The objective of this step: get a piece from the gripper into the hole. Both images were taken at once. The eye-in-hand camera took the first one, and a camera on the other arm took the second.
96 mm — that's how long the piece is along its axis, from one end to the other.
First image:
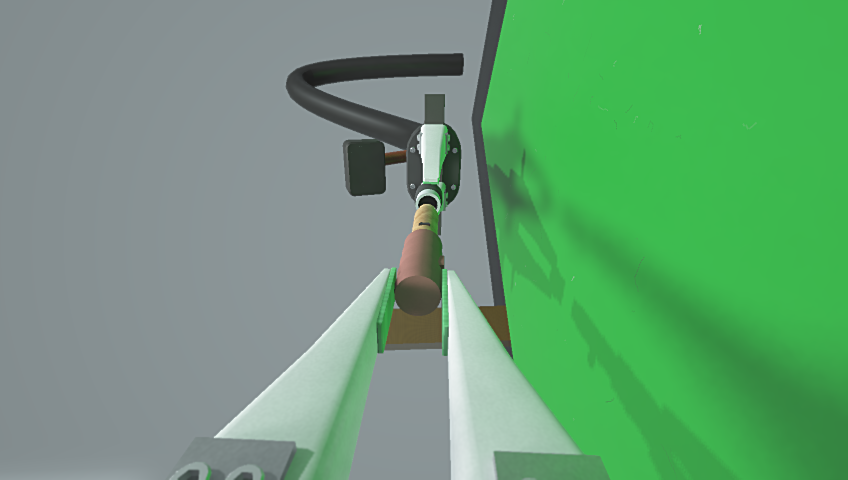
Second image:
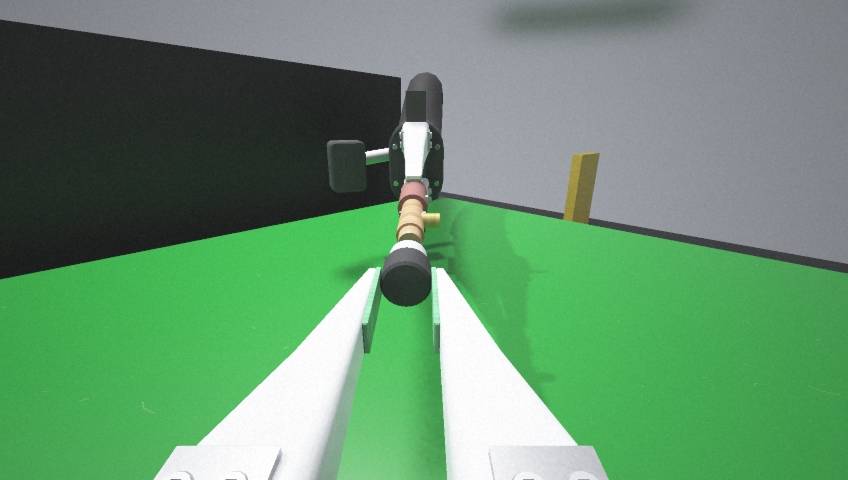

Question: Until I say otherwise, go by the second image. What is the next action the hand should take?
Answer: It's lined up and straight, so slide it straight in.
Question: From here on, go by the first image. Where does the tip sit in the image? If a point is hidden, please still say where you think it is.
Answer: (427, 212)
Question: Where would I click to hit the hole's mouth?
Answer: (427, 205)
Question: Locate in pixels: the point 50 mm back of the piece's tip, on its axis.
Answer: (423, 245)
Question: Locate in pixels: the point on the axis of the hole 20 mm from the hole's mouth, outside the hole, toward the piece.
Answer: (426, 214)
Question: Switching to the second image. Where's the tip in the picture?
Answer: (409, 243)
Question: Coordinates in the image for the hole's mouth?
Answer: (408, 257)
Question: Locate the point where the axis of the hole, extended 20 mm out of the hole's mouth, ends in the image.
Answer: (409, 239)
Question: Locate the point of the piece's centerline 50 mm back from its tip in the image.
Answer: (412, 209)
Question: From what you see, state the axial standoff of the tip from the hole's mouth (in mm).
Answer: 15.2 mm
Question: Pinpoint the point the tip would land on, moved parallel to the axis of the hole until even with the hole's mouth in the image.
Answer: (408, 257)
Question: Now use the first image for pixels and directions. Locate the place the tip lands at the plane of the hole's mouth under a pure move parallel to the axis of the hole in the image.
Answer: (427, 205)
